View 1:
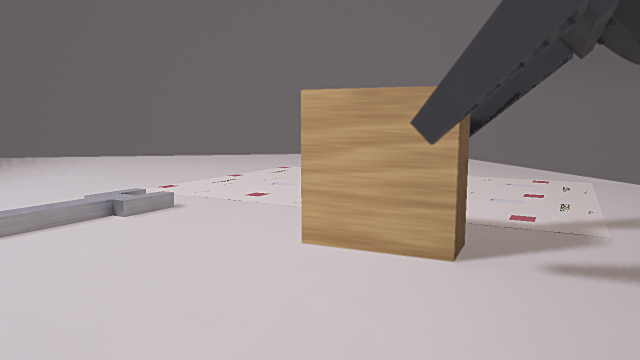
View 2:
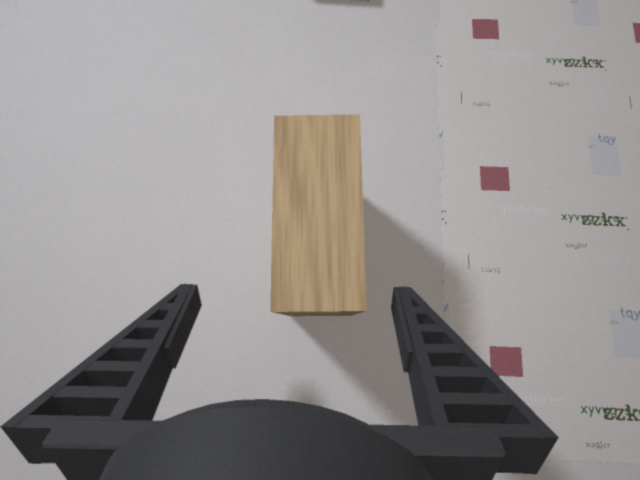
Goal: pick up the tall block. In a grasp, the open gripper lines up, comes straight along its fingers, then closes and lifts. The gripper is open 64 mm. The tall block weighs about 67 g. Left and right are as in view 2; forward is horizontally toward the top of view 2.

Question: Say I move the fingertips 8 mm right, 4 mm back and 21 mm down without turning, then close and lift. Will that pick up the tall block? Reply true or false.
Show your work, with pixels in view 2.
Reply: Open fingertips: (237, 309) and (404, 311)
Their height above the table: 27 mm
Way in: clear.
The fingers overlap it by 7 mm from their tips.
Width at the pads: 27 mm
Once gripped, the pads press on it head-on.
Weight: about 67 g
Center of mass: (319, 232)
The pads can hold that.
Answer: true

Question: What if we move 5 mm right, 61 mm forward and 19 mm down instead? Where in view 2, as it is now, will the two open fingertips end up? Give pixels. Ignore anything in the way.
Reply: (236, 151) and (390, 153)

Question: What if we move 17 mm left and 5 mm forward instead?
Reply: (152, 279) and (341, 281)
